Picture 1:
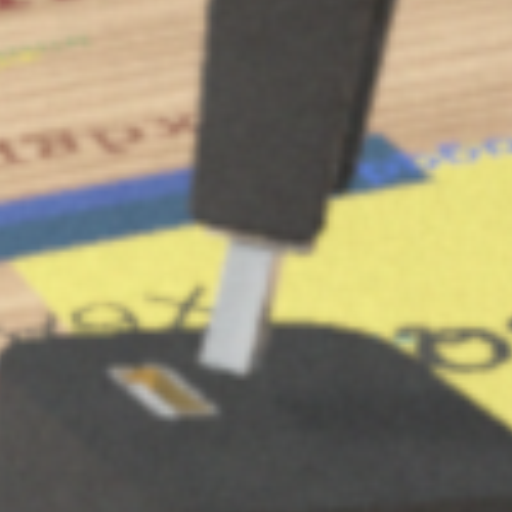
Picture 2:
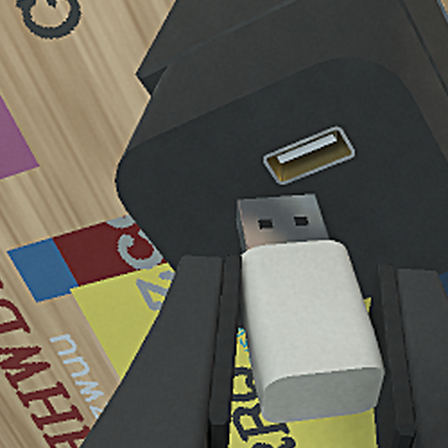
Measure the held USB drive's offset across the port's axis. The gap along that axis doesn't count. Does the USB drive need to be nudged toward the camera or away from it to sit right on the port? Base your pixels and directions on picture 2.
Toward it

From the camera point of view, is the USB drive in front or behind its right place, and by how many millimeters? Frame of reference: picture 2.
Behind, 7 mm

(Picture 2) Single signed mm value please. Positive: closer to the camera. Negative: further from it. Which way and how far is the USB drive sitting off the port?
-7

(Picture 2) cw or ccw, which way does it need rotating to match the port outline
ccw

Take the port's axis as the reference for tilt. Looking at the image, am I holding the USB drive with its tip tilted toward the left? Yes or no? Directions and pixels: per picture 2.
Yes

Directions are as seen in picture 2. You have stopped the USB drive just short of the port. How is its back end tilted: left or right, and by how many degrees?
Right, 17°

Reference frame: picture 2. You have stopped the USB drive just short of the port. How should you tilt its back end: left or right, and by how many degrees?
Left, 17°

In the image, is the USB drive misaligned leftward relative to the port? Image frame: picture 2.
Yes

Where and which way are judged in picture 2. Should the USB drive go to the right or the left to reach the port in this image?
The right

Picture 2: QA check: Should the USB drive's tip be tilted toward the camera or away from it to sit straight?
The tip should be tilted 5° away from the camera.
